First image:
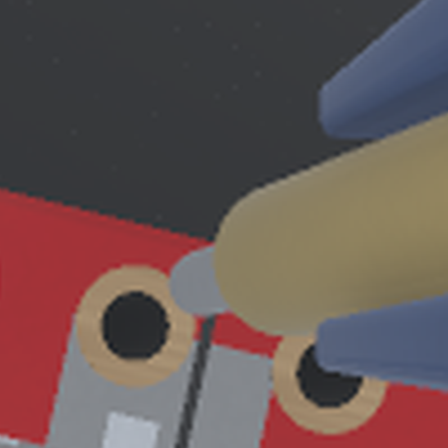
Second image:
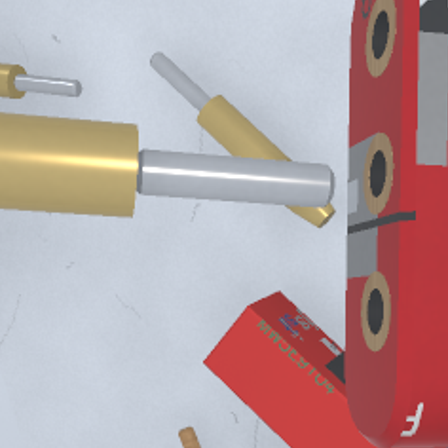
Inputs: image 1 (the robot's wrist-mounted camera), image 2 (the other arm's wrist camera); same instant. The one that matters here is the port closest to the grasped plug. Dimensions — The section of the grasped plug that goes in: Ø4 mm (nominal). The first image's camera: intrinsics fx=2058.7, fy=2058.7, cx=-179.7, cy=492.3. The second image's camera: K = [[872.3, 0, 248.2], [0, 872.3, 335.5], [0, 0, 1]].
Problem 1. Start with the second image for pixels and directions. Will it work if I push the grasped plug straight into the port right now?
Not yet. Move the grasped plug 1.4 mm up in the image and 2.9 mm away from the camera. Then push it straight in.
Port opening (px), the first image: (135, 326)
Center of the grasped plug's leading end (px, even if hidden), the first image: (198, 284)
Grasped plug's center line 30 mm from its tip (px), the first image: (368, 238)
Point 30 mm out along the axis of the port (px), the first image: (299, 282)
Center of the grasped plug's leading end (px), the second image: (330, 186)
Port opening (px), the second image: (378, 173)
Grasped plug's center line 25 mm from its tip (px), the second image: (53, 165)
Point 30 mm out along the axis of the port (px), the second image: (60, 157)
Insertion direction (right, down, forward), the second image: [0.98, 0.01, 0.22]
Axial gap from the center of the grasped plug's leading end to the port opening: 5.7 mm
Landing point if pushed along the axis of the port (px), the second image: (388, 189)
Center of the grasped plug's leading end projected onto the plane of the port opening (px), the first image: (171, 292)
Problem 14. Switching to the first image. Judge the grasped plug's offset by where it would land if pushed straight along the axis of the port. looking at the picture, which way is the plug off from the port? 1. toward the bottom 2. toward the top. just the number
2
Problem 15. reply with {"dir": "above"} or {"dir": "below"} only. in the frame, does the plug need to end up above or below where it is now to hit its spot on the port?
{"dir": "below"}
